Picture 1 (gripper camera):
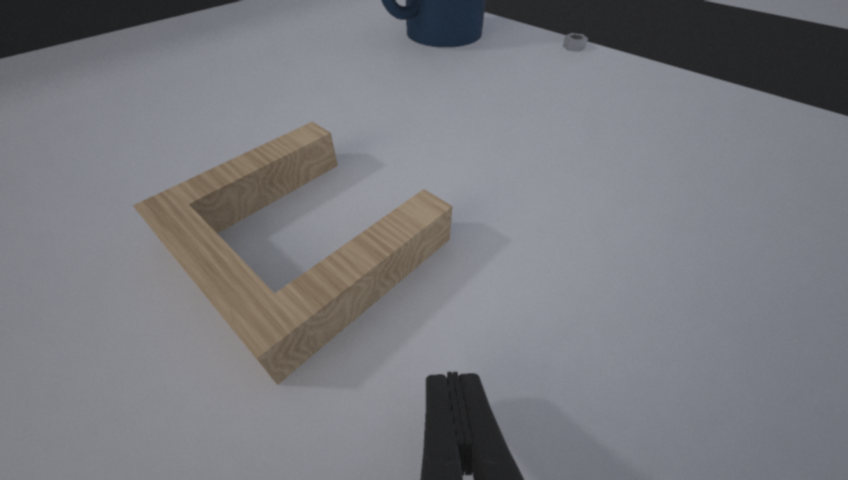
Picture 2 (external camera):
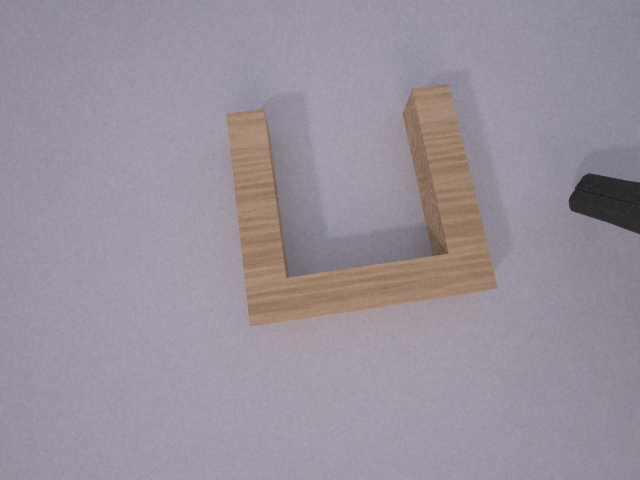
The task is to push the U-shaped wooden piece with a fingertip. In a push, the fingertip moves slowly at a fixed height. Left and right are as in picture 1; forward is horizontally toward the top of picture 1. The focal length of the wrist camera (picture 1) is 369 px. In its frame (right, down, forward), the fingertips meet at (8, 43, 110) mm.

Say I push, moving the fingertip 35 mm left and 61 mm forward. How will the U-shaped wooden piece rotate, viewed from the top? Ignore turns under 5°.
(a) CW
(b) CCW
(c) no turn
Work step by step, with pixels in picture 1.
The push goes from (452, 384) to (359, 234).
In picture 1, it goes mostly up.
The center of mass is at (279, 235). Projected to the push's height, it's at (276, 228).
The push's line passes right of the center of mass.
Pushing up, right of the center of mass, turns it counterclockwise.
Answer: b

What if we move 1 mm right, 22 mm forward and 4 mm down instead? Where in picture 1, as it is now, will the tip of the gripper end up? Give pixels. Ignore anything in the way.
(451, 324)
